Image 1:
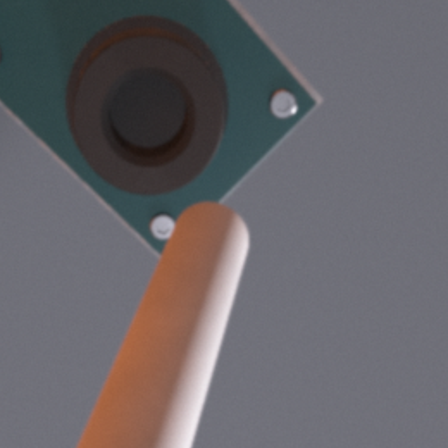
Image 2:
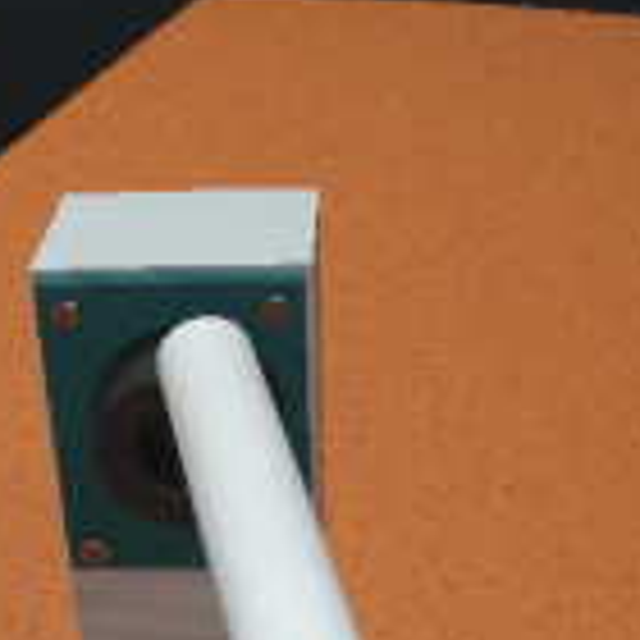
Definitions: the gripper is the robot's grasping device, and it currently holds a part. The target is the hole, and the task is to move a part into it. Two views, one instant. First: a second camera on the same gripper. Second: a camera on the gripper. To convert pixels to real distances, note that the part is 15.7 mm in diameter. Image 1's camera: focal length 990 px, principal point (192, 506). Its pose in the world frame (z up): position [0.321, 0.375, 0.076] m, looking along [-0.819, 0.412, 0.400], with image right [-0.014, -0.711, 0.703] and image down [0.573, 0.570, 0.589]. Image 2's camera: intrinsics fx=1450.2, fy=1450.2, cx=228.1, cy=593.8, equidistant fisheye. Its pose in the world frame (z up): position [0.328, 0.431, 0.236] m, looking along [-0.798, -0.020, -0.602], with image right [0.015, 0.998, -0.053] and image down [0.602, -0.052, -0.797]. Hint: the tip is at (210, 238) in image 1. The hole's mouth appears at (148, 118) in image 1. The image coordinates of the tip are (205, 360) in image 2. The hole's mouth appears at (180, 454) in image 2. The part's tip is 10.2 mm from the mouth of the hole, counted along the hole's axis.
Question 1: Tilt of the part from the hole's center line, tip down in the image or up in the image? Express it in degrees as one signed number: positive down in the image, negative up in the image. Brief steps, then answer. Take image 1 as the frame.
Tip at (210, 238)
50 mm back along its center line: (165, 362)
If it were straight, that would be at (231, 326)
The difference has a component of 38.6 px down in the image
At about 5.68 px/mm, that's 38.6 / 5.68 = 6.8 mm
Its back end leans asin(6.8 / 50) = 8° that way, so its tip points up in the image
Answer: -8
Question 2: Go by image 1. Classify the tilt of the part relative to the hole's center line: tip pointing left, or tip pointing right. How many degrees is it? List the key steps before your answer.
Tip at (210, 238)
50 mm back along its center line: (165, 362)
If it were straight, that would be at (231, 326)
The difference has a component of 65.1 px left
At about 6.03 px/mm, that's 65.1 / 6.03 = 10.8 mm
Its back end leans asin(10.8 / 50) = 12° that way, so its tip points right
Answer: 12° right
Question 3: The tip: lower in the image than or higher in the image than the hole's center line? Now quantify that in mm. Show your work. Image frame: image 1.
Tip at (210, 238), hole at (148, 118)
Gap along the axis ≈ 10.2 mm
Pushed straight in, it lands at (207, 225)
Its miss has a component of 107.7 px down in the image
Scale that way ≈ 4.92 px/mm
Offset = 107.7 / 4.92 = 21.9 mm
Answer: 21.9 mm lower
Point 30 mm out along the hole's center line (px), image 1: (151, 149)
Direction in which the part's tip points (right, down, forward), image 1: [0.16, -0.62, 0.77]
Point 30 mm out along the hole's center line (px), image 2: (160, 554)
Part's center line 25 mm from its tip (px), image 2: (232, 445)
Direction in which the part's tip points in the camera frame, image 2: [-0.17, -0.63, 0.76]
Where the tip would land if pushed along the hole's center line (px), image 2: (211, 331)
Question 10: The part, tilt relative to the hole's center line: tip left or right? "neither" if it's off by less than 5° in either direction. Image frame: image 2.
Left
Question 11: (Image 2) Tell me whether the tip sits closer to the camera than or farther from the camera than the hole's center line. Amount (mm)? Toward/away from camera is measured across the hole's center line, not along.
25.0 mm closer
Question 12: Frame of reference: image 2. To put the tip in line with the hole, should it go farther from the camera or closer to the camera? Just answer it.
Farther
